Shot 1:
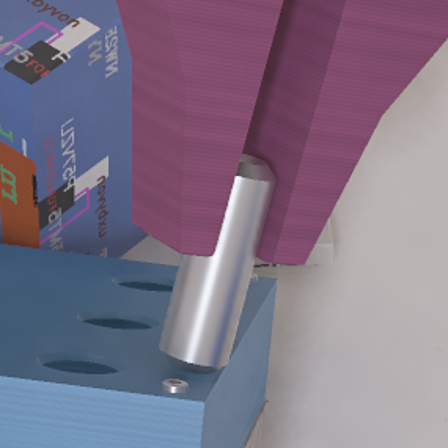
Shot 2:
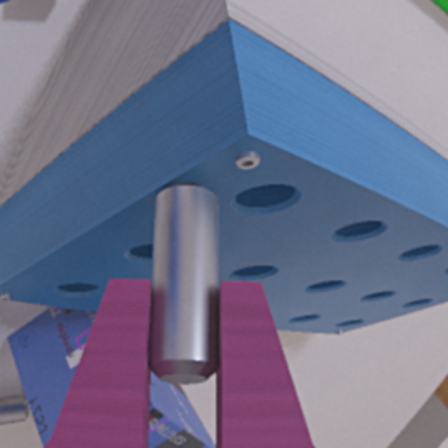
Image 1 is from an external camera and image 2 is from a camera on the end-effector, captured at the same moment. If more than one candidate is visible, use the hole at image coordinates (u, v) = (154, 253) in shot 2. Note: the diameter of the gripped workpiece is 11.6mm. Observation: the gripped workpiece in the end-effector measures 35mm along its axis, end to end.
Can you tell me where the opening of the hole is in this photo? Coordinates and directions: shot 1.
(118, 319)
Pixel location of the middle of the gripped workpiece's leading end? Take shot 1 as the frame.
(190, 365)
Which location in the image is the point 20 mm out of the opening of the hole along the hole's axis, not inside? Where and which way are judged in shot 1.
(128, 206)
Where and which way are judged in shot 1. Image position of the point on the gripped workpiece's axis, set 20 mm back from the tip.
(220, 247)
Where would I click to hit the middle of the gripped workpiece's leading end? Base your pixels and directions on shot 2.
(187, 193)
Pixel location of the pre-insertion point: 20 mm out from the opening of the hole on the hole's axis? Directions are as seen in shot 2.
(160, 334)
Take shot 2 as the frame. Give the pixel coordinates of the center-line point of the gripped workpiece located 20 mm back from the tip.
(185, 294)
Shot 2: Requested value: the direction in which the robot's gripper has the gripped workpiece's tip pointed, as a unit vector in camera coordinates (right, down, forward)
[0.02, -0.87, 0.49]
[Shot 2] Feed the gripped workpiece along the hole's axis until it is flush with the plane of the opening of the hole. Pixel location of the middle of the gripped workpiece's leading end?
(186, 189)
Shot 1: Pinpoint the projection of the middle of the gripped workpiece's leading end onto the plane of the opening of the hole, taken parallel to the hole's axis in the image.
(190, 369)
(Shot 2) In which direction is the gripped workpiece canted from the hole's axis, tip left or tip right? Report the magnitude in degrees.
6 deg right
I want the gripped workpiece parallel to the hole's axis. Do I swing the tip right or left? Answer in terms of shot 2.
Left
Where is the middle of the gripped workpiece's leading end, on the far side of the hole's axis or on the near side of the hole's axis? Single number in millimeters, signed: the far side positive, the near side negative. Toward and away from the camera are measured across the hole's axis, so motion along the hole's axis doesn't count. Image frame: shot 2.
-34.6
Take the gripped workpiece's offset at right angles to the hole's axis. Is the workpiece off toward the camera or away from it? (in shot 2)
toward
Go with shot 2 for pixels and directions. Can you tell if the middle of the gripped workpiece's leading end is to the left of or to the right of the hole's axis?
Right
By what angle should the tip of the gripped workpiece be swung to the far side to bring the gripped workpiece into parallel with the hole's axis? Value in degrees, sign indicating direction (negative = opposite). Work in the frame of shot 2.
-6
